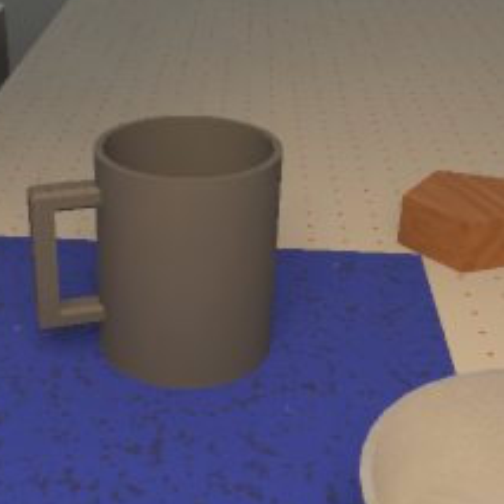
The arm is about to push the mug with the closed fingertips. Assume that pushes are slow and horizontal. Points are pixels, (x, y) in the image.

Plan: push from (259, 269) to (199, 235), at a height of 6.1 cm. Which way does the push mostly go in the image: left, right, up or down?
left

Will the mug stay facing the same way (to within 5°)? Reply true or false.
true
